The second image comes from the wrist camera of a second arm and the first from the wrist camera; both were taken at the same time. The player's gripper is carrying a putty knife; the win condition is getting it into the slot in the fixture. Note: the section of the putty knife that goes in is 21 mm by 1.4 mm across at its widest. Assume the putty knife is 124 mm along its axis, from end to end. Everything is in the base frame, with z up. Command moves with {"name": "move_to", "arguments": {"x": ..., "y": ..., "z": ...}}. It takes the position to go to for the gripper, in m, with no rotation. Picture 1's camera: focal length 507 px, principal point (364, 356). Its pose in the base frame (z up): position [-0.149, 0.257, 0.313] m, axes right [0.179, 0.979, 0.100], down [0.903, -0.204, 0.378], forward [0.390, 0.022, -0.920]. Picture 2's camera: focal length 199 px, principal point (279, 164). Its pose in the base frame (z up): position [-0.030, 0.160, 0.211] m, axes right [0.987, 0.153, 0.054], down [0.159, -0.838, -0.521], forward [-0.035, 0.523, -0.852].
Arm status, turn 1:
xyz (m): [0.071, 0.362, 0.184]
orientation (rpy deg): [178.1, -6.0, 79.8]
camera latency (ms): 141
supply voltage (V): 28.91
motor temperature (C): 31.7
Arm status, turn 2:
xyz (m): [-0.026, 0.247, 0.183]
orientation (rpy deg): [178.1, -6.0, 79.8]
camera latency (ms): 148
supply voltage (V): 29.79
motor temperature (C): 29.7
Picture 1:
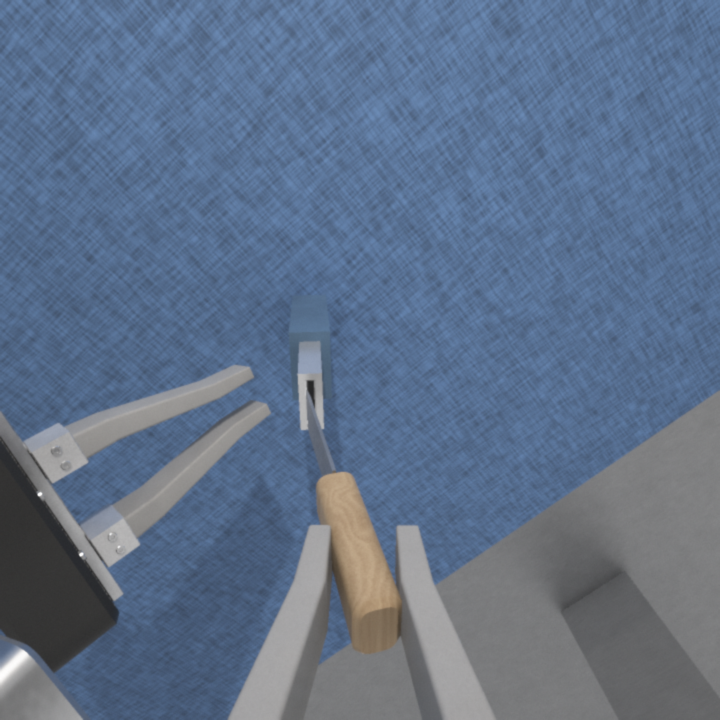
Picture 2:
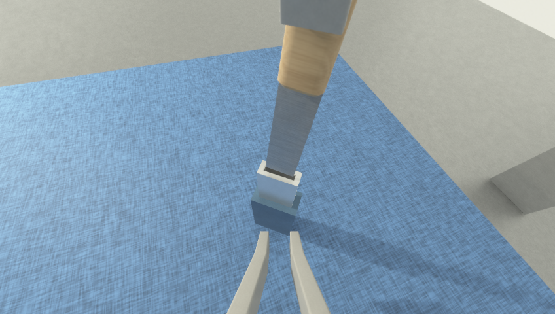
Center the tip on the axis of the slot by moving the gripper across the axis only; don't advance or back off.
{"name": "move_to", "arguments": {"x": -0.026, "y": 0.249, "z": 0.183}}
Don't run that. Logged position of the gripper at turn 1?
[0.071, 0.362, 0.184]
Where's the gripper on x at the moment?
-0.026
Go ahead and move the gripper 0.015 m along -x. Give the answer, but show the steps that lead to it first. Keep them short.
Now at [-0.026, 0.247, 0.183]
Move by [-0.015, 0.000, 0.000]
x: -0.026 - 0.015 = -0.041
y: 0.247 + 0.000 = 0.247
z: 0.183 + 0.000 = 0.183
Answer: {"name": "move_to", "arguments": {"x": -0.041, "y": 0.247, "z": 0.183}}
